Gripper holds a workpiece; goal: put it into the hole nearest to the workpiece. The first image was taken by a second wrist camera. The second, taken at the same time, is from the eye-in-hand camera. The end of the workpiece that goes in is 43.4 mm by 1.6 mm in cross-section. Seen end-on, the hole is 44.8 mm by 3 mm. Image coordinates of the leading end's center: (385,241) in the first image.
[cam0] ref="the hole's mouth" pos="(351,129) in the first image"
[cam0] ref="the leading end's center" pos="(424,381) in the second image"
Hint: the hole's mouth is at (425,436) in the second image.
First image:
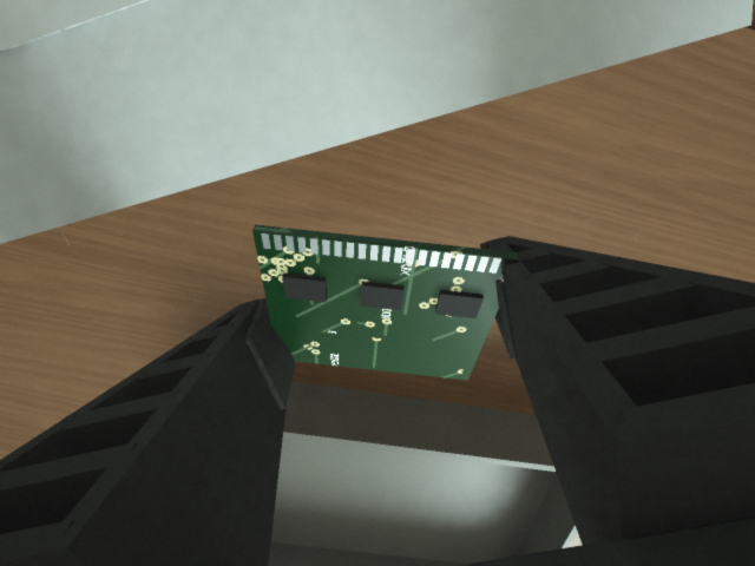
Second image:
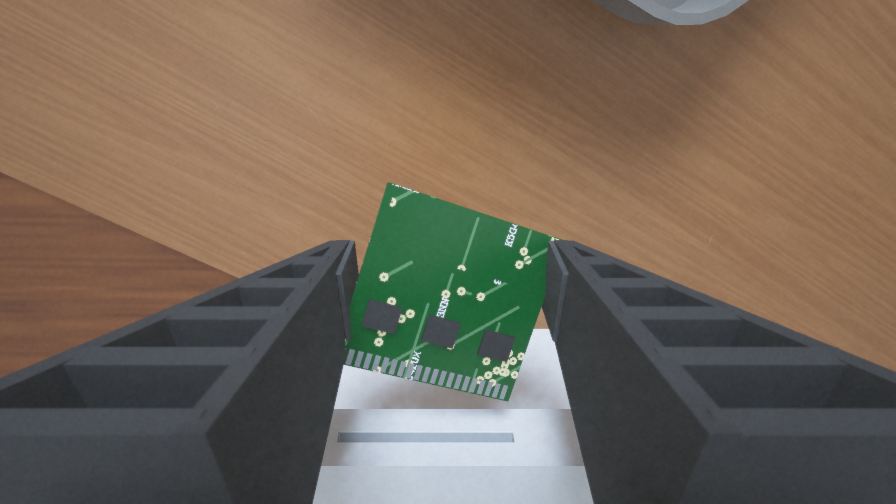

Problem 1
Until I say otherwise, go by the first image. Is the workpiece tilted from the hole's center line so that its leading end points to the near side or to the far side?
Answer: Near side

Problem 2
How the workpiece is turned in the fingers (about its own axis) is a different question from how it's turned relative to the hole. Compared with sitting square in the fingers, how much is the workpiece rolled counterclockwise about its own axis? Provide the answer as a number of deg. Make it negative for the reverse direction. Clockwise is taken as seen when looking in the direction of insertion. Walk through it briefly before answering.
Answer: Across its leading end, its midline runs from (255,227) to (517,255)
Square in the fingers, that would run from (251,246) to (512,235)
So it's rolled about 12° counterclockwise
Answer: 12

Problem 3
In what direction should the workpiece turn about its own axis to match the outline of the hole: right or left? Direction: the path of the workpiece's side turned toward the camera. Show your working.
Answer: Across its leading end, its midline runs from (255,227) to (517,255)
Matched to the hole, that would run from (251,240) to (514,242)
So it's rolled about 8° left
Answer: Right

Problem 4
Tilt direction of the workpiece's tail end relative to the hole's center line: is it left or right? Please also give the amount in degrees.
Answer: 15 degrees left
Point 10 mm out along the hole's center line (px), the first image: (371,193)
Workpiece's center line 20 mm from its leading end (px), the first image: (378,312)
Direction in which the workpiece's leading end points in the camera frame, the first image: [0.06, -0.62, -0.78]
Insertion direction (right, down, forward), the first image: [-0.27, -0.84, -0.46]
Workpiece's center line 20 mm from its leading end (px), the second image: (450,302)
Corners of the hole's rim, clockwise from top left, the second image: (339,431), (512,431), (514,441), (336,441)
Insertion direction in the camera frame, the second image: [0.00, 0.88, 0.48]
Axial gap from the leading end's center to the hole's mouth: 18.6 mm
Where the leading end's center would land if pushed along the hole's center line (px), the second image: (426,434)
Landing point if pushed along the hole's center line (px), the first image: (351,128)
